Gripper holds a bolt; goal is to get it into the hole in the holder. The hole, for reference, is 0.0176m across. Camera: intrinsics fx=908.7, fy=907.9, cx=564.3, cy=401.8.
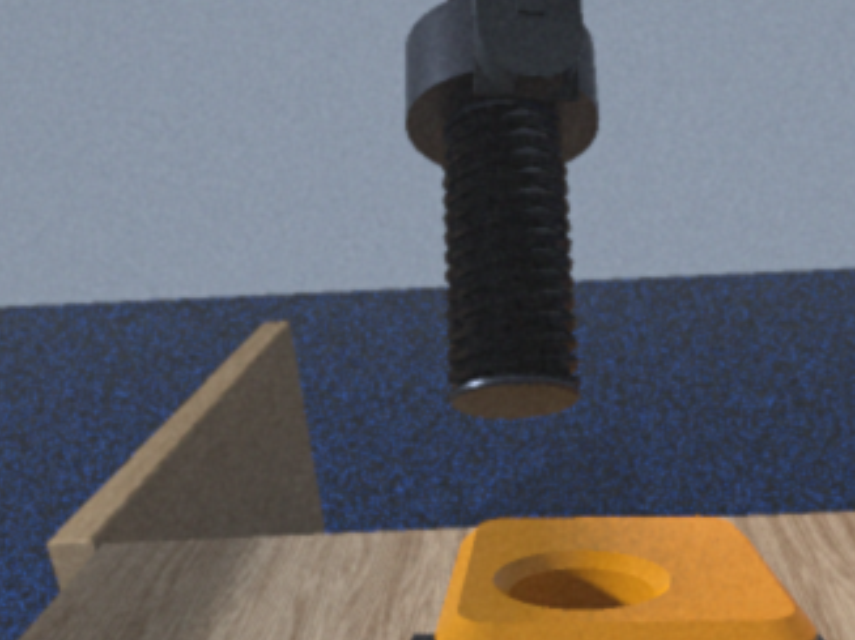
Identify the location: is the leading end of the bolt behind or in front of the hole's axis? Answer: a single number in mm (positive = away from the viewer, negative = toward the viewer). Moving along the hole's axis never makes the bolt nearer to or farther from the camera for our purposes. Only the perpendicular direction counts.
1.0

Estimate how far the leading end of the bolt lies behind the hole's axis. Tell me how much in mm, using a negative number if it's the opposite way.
1.0

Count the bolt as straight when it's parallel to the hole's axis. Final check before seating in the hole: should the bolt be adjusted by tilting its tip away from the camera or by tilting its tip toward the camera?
It should be adjusted by tilting its tip 24° away from the camera.

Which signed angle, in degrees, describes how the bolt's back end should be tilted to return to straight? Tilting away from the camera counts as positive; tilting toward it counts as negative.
-24°

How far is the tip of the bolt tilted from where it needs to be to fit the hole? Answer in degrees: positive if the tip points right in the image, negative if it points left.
+3°

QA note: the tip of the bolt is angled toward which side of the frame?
Right
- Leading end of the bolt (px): (515, 402)
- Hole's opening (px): (581, 577)
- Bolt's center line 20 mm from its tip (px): (508, 247)
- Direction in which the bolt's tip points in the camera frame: [0.06, 0.96, -0.27]
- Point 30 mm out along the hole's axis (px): (581, 326)
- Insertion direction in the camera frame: [0.00, 0.99, 0.14]
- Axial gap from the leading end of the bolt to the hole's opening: 21.1 mm
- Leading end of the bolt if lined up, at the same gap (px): (581, 403)
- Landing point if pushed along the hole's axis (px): (517, 575)
